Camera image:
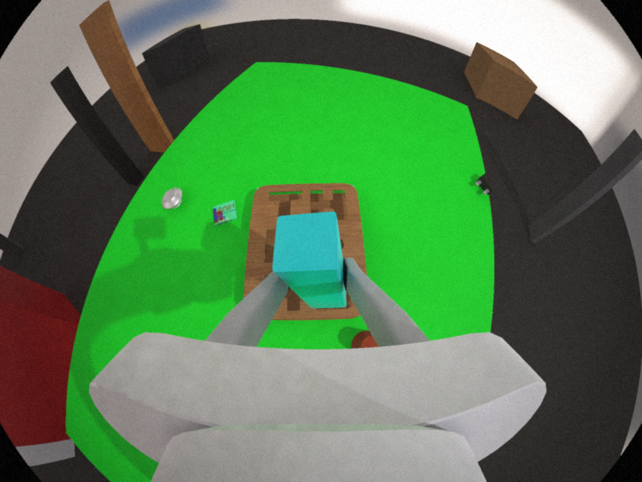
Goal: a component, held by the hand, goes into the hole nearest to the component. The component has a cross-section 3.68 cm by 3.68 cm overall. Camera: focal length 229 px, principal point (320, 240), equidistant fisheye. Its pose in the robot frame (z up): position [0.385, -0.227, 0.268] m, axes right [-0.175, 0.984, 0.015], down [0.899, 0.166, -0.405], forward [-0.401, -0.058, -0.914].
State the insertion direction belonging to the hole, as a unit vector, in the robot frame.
[0.00, 0.00, -1.00]

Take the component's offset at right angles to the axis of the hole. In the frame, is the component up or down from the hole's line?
It's down from the line in the frame.

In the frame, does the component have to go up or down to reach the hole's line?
It has to go up in the frame.

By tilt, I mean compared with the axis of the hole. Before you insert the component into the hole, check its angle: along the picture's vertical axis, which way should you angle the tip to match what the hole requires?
Up

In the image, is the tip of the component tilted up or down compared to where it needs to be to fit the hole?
down

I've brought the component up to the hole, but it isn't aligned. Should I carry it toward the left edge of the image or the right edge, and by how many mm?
The right edge, 6.2 mm

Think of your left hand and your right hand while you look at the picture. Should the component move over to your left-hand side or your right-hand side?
It should move over to the right-hand side.

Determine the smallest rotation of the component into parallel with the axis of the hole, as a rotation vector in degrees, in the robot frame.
[-9, 1, 0]

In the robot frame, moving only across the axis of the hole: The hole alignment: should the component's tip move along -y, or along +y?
+y

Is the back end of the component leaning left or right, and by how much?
Left, 9°

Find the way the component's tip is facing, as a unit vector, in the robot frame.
[0.02, 0.16, -0.99]

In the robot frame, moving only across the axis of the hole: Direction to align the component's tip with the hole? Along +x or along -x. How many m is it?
-x, 0.0044 m

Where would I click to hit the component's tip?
(327, 290)

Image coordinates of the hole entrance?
(332, 291)

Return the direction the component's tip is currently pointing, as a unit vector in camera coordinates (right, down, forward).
[0.14, 0.45, 0.88]

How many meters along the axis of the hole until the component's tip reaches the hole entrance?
Hard to tell from nearly end-on: probably 0.0170 to 0.0440 m. A look from the side would settle it.
